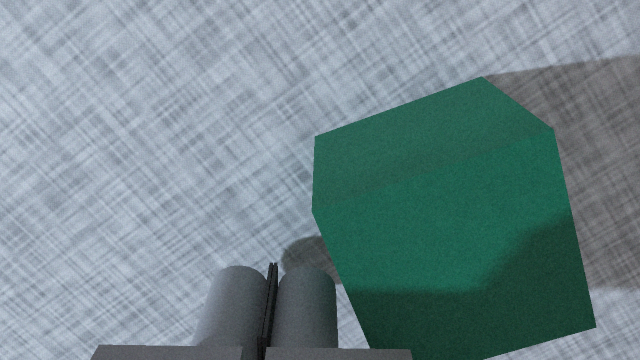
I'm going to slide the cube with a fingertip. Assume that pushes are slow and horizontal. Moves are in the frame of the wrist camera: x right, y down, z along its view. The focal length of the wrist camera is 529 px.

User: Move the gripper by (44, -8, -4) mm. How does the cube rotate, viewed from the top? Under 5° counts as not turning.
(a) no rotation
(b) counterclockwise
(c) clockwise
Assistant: b

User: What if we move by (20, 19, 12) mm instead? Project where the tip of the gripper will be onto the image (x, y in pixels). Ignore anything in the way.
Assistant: (357, 353)
